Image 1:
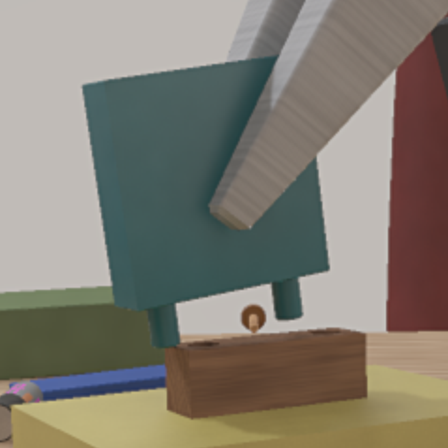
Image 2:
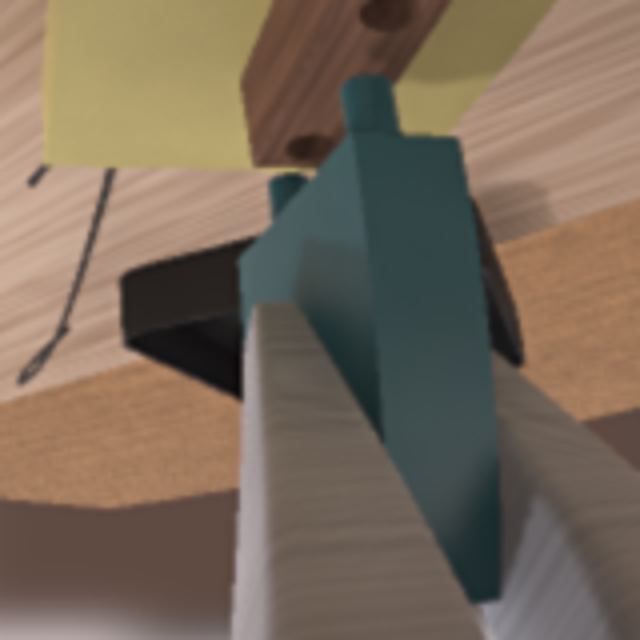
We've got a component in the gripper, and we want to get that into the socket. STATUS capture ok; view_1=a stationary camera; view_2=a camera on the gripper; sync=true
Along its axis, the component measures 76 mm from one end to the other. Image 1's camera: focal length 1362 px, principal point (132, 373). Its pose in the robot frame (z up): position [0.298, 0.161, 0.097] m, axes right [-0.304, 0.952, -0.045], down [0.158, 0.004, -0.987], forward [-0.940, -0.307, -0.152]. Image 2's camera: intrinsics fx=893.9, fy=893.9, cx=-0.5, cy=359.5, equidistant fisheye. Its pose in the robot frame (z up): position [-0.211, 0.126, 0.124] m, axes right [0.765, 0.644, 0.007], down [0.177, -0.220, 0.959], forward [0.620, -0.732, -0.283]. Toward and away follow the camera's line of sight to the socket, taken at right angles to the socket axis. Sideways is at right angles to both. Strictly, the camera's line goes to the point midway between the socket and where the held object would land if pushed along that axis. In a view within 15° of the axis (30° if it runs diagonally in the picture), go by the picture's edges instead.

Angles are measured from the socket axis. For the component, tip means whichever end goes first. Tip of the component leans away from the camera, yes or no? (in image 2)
No

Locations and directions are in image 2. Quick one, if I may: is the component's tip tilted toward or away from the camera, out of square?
Toward

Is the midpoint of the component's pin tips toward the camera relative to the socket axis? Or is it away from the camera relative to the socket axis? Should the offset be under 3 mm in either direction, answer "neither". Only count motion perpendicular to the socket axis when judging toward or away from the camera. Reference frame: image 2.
away

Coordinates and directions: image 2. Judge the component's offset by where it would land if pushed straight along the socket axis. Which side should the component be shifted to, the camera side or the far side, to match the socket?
The camera side, 10.3 mm.

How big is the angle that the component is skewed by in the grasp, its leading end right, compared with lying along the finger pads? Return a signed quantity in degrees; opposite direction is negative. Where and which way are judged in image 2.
0

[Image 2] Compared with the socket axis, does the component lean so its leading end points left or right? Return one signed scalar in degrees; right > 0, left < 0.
2

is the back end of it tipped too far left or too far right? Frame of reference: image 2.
left
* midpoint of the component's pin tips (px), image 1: (229, 331)
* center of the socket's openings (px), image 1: (265, 338)
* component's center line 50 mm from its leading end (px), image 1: (206, 160)
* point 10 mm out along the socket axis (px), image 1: (264, 304)
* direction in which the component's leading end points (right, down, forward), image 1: [0.15, 0.97, 0.20]
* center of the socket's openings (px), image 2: (346, 87)
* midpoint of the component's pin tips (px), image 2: (323, 136)
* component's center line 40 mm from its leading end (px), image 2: (347, 367)
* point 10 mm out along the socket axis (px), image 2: (357, 139)
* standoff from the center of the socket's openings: 2.8 mm
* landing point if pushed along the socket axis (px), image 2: (320, 123)
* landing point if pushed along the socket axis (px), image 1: (229, 341)

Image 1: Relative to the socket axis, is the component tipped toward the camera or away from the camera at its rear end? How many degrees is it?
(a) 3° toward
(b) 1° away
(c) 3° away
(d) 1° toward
a

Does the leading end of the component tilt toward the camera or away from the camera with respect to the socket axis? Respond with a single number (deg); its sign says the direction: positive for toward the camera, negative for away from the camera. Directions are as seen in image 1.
-3
